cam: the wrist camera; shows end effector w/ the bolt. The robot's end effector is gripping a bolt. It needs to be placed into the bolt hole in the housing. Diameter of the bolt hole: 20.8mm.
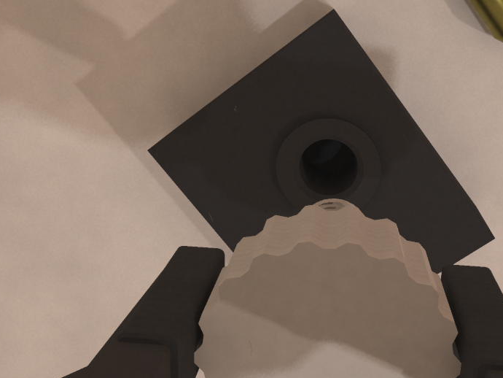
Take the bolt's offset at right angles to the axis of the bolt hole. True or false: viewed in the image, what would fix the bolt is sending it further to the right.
False

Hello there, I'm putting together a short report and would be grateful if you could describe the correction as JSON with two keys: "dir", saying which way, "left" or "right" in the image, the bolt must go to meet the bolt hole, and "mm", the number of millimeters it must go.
{"dir": "left", "mm": 3.4}

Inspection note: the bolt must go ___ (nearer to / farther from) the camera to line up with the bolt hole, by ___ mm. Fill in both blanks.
Nearer to, 4.4 mm

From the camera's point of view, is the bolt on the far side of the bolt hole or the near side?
The far side

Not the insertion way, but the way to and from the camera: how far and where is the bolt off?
4.4 mm too far from the camera
